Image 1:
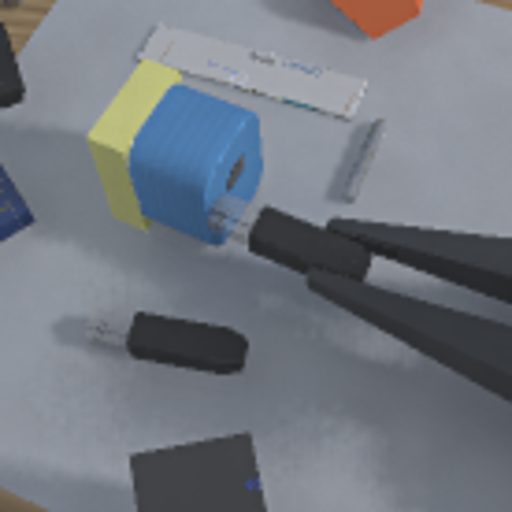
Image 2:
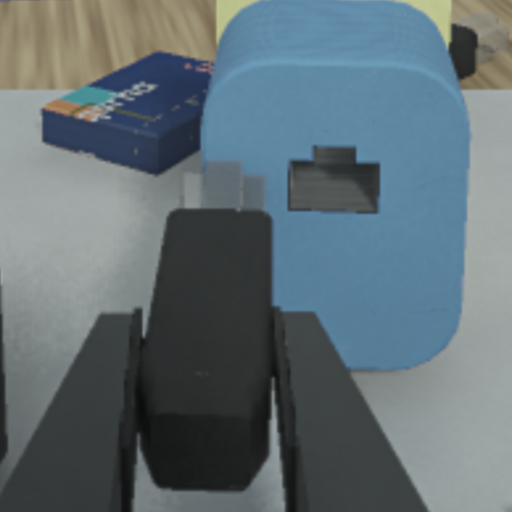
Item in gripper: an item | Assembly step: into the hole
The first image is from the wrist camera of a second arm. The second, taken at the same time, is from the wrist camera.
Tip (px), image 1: [216, 211]
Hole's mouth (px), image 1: [236, 173]
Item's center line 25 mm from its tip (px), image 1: [284, 239]
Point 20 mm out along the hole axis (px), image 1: [289, 195]
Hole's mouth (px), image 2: [333, 186]
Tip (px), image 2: [225, 194]
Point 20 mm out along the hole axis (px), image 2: [336, 256]
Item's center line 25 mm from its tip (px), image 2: [216, 292]
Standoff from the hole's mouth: 0.4 mm
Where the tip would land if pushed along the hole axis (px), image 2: [225, 193]
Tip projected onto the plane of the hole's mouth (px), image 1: [215, 210]
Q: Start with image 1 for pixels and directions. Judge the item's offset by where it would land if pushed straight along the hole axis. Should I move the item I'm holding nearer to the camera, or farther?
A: I should move it farther.
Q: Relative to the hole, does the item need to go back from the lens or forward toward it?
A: Back from the lens, 5.6 mm.
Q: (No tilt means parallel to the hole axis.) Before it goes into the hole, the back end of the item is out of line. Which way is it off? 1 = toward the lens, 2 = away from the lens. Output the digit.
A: 2
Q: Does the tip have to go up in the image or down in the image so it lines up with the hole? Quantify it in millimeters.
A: Up, 14.2 mm
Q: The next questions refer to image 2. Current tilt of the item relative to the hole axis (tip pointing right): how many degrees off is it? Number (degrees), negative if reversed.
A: -1
